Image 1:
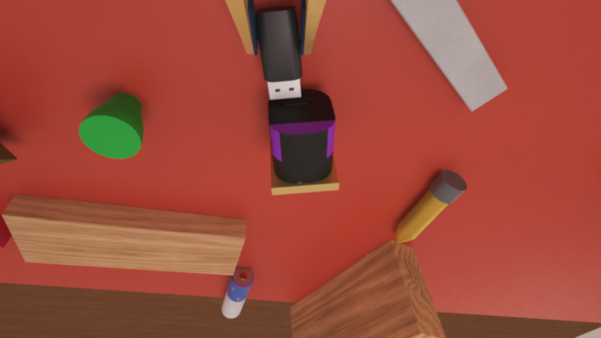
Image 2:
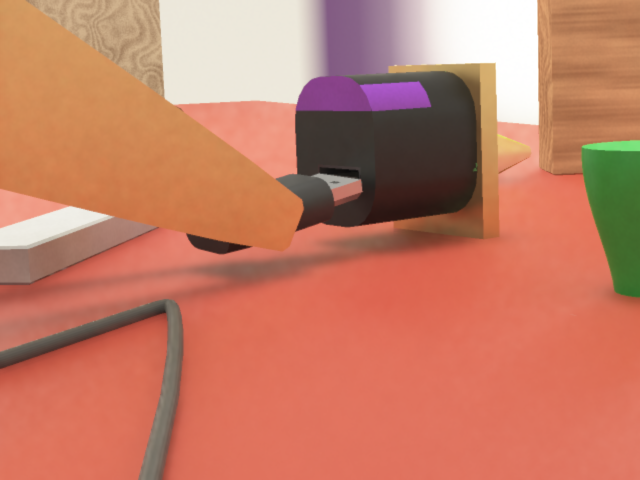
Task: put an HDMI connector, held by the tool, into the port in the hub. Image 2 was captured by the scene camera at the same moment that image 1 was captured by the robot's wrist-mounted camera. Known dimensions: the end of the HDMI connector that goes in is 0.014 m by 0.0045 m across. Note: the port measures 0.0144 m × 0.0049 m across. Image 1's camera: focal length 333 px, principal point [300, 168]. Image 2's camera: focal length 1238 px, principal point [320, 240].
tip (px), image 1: [285, 96]
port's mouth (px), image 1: [295, 102]
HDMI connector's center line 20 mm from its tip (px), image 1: [280, 52]
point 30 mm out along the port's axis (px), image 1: [293, 38]
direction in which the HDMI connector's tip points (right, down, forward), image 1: [0.08, 0.80, 0.60]
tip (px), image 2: [341, 186]
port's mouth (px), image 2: [339, 179]
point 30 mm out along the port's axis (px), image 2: [225, 192]
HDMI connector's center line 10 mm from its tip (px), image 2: [306, 197]
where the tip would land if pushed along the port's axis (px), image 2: [351, 185]
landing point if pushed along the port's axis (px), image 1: [286, 101]
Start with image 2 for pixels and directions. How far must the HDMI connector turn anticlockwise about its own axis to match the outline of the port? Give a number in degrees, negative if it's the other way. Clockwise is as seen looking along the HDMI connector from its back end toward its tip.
3
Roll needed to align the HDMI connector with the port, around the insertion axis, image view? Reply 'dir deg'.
ccw 3
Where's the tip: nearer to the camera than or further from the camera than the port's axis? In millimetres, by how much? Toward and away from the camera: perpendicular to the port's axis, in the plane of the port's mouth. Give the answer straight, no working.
4.3 mm nearer
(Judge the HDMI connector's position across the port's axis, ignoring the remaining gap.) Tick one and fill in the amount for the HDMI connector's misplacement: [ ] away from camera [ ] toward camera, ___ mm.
Toward camera, 4.3 mm
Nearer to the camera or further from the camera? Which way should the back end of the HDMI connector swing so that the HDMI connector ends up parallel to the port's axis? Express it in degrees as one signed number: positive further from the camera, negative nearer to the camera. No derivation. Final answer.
2
